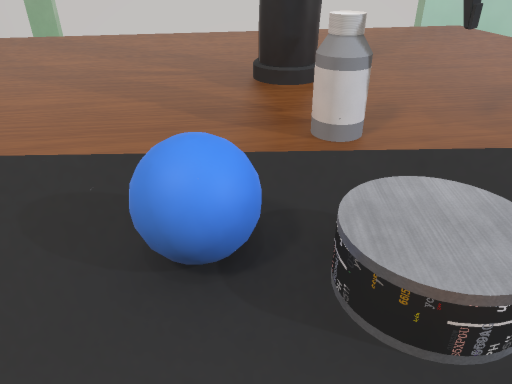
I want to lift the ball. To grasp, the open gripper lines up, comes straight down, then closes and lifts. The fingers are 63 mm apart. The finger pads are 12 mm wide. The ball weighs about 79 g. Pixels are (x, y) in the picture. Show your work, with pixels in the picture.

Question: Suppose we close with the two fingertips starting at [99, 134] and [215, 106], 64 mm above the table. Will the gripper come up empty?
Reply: Way in: clear.
Between the pads: nothing. They close 9 mm short of it.
Answer: Yes
